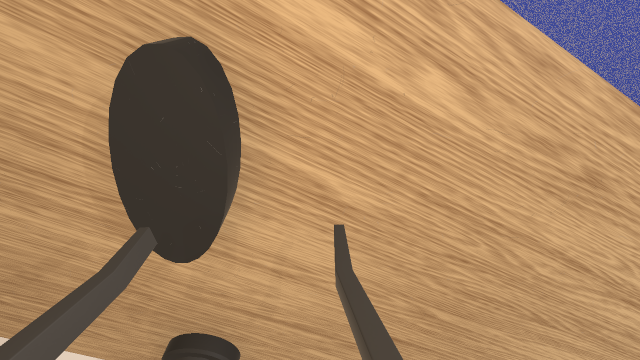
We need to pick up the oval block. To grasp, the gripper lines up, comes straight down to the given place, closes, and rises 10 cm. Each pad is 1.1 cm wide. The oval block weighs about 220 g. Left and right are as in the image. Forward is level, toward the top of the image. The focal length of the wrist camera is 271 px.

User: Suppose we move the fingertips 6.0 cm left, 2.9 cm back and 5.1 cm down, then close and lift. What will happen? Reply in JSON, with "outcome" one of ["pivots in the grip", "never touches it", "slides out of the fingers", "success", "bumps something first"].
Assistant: {"outcome": "success"}

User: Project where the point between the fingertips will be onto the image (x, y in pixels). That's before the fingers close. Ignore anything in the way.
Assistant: (183, 211)
